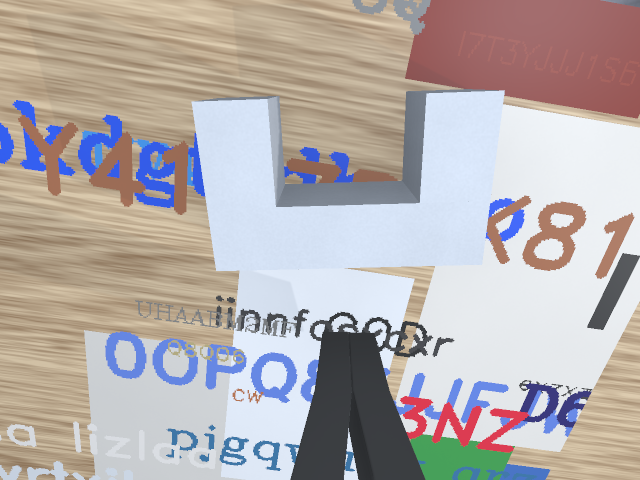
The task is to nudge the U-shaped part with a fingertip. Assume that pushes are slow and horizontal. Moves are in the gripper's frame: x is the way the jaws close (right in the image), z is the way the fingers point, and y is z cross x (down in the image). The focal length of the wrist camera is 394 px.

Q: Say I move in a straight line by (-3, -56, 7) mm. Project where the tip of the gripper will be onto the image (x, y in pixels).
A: (347, 202)

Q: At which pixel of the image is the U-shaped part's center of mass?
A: (345, 191)

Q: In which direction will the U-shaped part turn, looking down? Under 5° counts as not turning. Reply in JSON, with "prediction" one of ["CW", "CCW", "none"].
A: {"prediction": "none"}
